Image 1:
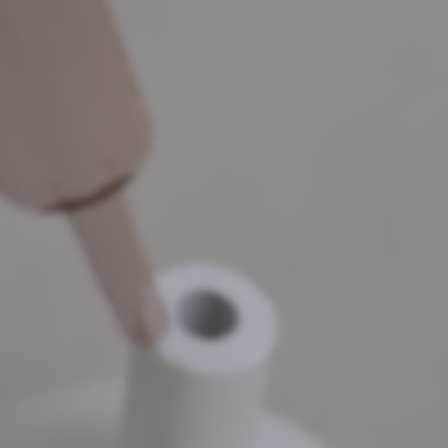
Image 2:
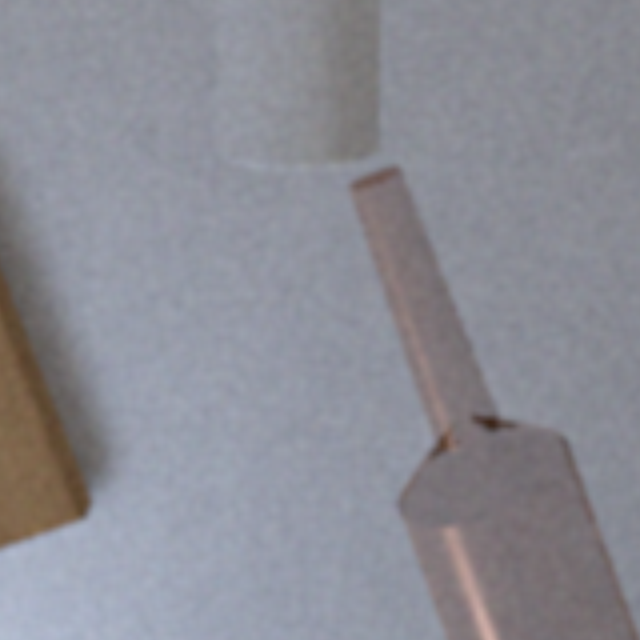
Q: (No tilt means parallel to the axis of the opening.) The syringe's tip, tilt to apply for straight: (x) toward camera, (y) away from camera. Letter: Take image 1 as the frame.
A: x
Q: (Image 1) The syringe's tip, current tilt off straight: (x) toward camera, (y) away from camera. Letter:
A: y
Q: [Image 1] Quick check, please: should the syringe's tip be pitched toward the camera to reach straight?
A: Yes
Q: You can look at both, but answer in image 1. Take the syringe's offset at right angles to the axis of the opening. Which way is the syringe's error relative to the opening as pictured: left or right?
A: Left
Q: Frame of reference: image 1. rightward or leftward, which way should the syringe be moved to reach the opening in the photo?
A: rightward
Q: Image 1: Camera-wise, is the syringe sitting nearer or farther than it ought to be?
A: nearer
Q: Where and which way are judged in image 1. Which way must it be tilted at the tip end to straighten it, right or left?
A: left
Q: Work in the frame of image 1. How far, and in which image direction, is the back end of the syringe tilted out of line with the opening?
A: 20° to the left
